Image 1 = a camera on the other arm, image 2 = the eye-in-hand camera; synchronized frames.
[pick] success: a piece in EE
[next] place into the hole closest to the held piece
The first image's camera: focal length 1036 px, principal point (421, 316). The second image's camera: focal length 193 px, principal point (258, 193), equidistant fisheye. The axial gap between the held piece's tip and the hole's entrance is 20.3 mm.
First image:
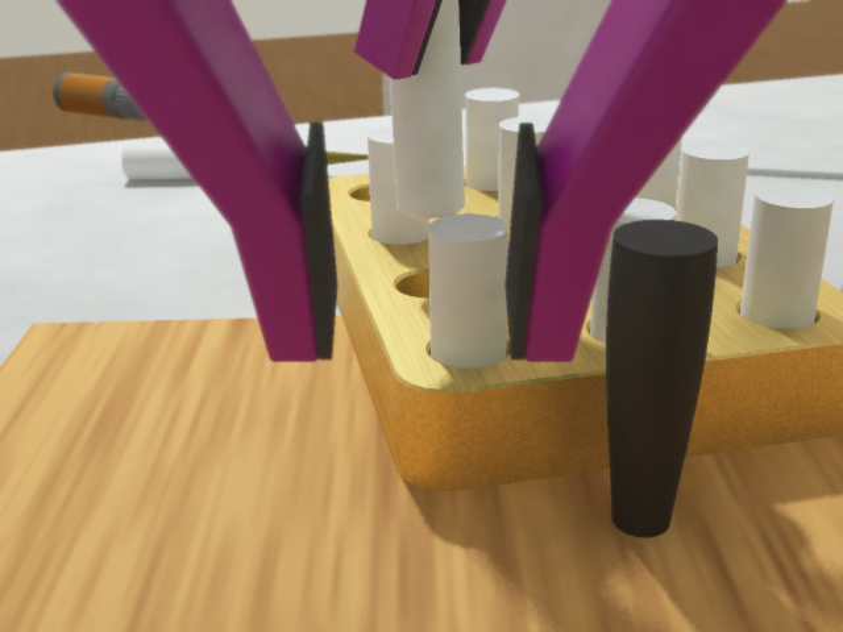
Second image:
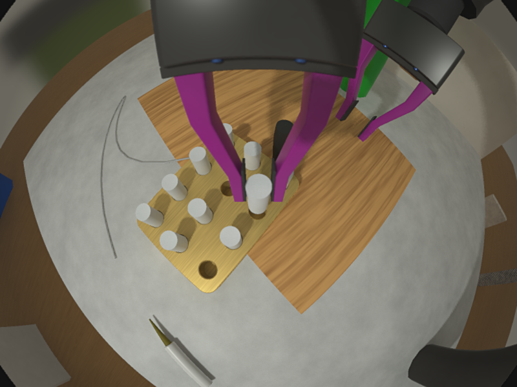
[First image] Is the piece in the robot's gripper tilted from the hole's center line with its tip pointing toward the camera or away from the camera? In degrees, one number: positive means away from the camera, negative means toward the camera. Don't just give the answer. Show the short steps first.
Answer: If it were straight, the piece would be seen about 71° from end-on
It's seen about 74° from end-on
Its tail end leans 74 - 71 = 3° away from the camera, so its tip points toward the camera
Answer: -3
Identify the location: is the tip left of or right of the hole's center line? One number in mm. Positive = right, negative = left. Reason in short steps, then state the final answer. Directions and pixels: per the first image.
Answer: Tip at (431, 209), hole at (430, 282)
Gap along the axis ≈ 20.3 mm
Pushed straight in, it lands at (432, 281)
Its miss has a component of 1.9 px right
Scale that way ≈ 3.75 px/mm
Offset = 1.9 / 3.75 = 0.5 mm
Answer: 0.5
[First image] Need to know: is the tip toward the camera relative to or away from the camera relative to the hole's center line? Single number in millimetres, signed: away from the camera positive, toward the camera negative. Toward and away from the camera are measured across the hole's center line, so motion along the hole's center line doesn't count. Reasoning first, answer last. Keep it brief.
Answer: The first image: tip at (431, 209), hole at (430, 282)
The second image: tip at (257, 204), hole at (257, 210)
Let g be the gap along the axis, d the offset away from the first image's camera, and s the offset to the right in the first image
s ≈ 0.5 mm
In the first image it looks 18.9 mm out along the axis: 0.92 g + 0.4 d = 18.9
In the second image it looks 5.2 mm out along the axis: 0.26 g - 0.72 d + 0.64 s = 5.2
Solving: g = 20.3 mm, d = 0.6 mm
Answer: 0.6
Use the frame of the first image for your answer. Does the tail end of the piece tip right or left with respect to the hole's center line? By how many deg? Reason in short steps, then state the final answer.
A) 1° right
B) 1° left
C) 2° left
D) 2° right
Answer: Tip at (431, 209)
30 mm back along its center line: (425, 92)
If it were straight, that would be at (429, 94)
The difference has a component of 3.2 px left
At about 4.05 px/mm, that's 3.2 / 4.05 = 0.8 mm
Its tail end leans asin(0.8 / 30) = 2° that way, so its tip points right
Answer: C
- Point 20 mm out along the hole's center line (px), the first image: (429, 211)
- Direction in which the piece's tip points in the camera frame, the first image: [0.05, 0.93, 0.37]
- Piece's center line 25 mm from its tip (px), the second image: (258, 197)
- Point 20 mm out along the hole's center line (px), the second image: (258, 205)
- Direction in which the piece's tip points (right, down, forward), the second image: [-0.01, 0.28, 0.96]
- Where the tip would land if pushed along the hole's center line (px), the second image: (256, 210)
